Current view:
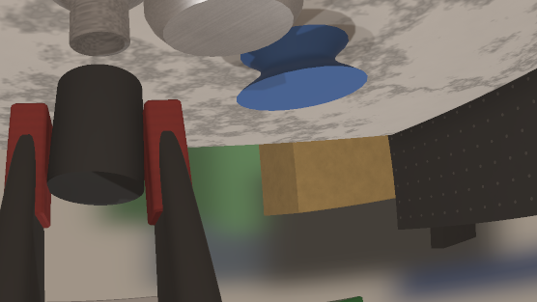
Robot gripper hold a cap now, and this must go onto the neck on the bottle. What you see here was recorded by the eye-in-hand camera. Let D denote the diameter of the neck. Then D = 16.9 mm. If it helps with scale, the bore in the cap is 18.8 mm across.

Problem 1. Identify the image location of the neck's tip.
[99, 44]
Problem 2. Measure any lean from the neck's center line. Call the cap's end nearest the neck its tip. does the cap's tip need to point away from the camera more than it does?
no
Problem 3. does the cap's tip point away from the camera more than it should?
yes
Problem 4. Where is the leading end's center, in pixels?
[99, 89]
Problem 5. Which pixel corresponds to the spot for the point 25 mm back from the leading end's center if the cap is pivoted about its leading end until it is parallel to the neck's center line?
[100, 180]
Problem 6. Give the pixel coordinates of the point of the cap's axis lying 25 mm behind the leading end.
[95, 173]
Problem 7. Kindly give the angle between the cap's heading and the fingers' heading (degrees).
4°
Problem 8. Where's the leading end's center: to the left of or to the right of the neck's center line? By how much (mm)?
left, 0.1 mm
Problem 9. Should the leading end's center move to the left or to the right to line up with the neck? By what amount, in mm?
right, 0.1 mm
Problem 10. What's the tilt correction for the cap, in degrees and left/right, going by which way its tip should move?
3° left
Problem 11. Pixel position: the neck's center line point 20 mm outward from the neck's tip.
[100, 115]
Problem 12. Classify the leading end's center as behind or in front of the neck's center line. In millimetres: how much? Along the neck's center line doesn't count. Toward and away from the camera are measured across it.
behind, 5.0 mm
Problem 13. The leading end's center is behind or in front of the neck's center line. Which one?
behind
